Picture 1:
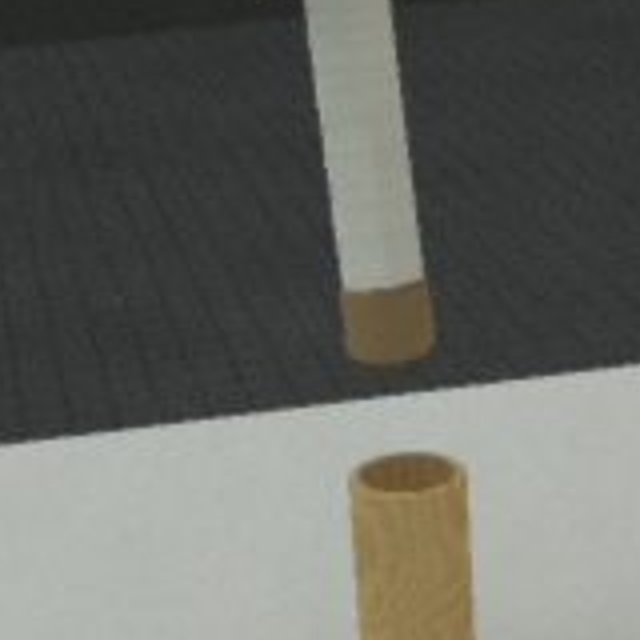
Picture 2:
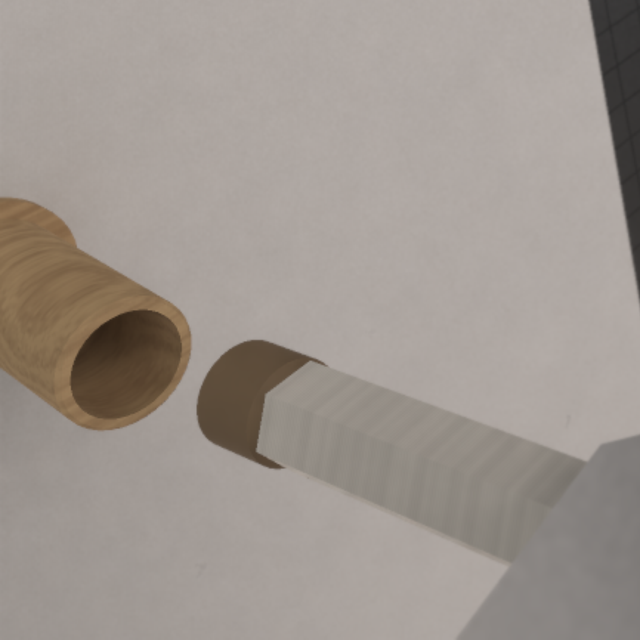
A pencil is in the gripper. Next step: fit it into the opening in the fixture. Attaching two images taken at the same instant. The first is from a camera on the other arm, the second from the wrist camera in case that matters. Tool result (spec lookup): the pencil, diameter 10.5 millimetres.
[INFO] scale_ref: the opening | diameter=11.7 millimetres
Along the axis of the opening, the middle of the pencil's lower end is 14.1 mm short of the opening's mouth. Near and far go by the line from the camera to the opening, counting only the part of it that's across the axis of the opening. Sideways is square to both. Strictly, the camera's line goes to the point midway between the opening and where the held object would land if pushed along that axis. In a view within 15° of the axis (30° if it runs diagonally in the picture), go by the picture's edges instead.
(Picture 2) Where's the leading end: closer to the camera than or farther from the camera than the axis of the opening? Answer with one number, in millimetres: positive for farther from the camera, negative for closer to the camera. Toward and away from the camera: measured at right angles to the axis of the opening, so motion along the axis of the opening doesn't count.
1.3
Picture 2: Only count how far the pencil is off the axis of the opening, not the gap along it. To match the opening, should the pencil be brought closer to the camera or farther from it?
Closer
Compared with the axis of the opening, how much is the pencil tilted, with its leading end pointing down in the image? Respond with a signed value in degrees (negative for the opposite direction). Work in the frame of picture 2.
7
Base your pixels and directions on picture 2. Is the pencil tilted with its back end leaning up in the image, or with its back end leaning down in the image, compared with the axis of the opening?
Up
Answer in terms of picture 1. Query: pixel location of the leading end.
(392, 353)
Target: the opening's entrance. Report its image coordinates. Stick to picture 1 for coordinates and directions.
(407, 473)
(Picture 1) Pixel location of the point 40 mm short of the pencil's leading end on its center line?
(348, 19)
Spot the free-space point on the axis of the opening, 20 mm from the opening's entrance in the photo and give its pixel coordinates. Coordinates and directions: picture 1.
(397, 316)
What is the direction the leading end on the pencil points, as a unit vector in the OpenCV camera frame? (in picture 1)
[0.13, 0.96, 0.25]
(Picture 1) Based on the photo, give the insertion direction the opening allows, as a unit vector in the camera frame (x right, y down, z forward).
[0.07, 0.94, 0.34]
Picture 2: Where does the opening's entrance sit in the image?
(128, 364)
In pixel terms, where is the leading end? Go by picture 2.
(237, 390)
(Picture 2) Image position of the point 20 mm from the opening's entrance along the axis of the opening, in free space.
(241, 439)
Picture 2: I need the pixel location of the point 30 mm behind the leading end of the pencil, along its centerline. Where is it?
(466, 482)
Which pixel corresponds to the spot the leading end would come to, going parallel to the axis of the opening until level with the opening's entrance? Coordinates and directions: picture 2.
(159, 341)
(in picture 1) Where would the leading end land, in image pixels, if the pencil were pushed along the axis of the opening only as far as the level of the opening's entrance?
(399, 461)
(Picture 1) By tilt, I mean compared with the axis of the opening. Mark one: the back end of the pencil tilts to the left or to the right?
left
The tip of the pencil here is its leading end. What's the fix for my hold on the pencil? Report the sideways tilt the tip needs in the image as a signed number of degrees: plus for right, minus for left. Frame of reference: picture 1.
-4°
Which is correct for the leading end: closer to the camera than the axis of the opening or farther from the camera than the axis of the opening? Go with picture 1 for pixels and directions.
Farther
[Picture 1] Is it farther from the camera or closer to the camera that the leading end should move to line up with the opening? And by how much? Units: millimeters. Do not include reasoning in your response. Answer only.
Closer, 3.6 mm
